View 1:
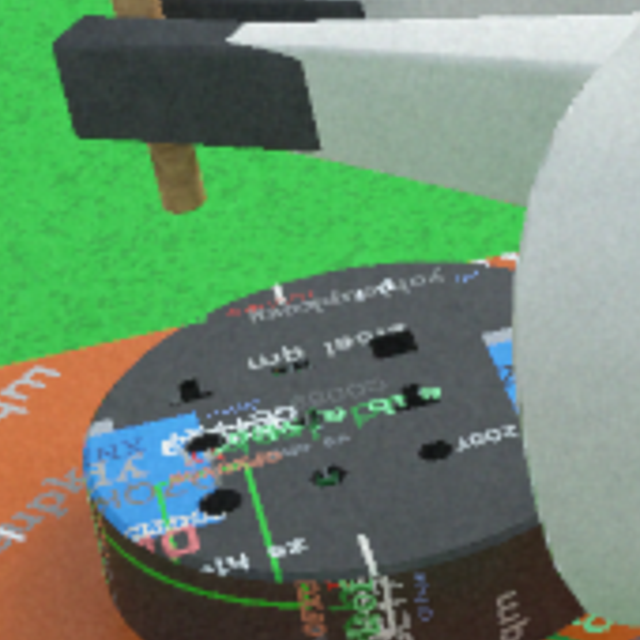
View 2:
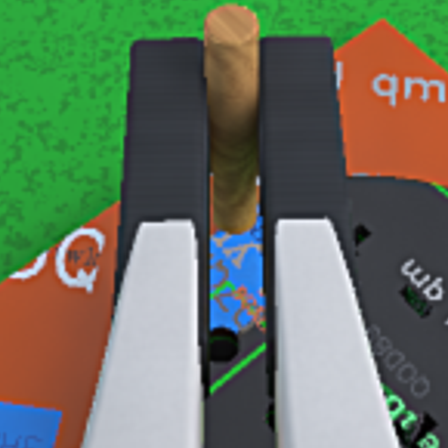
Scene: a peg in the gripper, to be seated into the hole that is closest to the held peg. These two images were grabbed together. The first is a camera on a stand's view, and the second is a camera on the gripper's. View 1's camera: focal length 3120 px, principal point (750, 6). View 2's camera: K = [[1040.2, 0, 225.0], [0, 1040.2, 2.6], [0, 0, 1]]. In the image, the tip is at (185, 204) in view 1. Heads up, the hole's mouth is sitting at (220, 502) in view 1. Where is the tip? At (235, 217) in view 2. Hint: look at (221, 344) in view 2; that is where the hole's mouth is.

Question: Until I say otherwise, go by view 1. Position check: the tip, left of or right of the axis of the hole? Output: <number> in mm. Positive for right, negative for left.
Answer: 2.5

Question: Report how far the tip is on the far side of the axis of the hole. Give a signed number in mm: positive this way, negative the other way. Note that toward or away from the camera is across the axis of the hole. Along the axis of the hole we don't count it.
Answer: 1.4

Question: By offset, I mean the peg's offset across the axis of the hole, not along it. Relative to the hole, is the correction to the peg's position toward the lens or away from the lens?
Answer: Toward the lens
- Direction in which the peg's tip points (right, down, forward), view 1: [0.14, 0.90, 0.41]
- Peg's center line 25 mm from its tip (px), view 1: (142, 31)

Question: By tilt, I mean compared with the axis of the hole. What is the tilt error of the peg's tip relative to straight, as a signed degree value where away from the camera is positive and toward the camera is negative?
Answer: -2°

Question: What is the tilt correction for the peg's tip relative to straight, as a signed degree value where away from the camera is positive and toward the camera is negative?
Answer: +2°
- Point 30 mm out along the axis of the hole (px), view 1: (184, 312)
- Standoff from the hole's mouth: 45.0 mm
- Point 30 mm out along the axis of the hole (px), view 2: (216, 261)
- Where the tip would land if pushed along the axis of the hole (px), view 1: (237, 492)
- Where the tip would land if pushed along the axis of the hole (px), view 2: (237, 351)

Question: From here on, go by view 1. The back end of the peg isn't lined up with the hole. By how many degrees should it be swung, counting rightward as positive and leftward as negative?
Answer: +3°

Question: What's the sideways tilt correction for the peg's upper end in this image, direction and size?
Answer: Right, 3°
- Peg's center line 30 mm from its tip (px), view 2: (232, 66)

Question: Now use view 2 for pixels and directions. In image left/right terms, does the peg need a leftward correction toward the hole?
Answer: Yes
